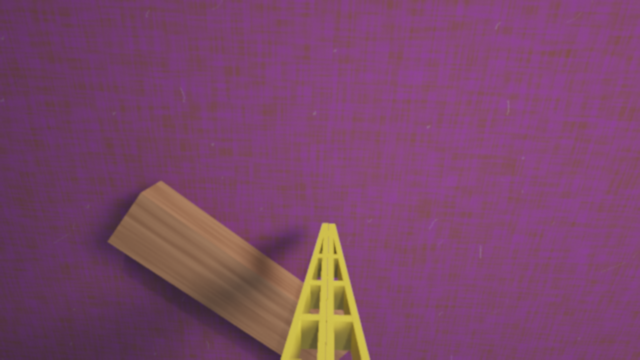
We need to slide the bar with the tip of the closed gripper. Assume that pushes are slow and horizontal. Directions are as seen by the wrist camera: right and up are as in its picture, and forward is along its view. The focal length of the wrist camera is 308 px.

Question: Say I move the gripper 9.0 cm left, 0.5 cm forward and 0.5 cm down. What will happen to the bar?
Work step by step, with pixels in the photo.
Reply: The push goes from (328, 231) to (178, 238).
In the photo, it goes mostly left.
The center of mass is at (242, 284). Projected to the push's height, it's at (240, 289).
The push's line passes above the center of mass.
Pushing left, above the center of mass, turns it counterclockwise.
Answer: It slides, and turns counterclockwise by about 15° (seen from above).

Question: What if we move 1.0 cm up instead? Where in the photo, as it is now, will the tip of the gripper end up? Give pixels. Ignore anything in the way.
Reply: (328, 214)
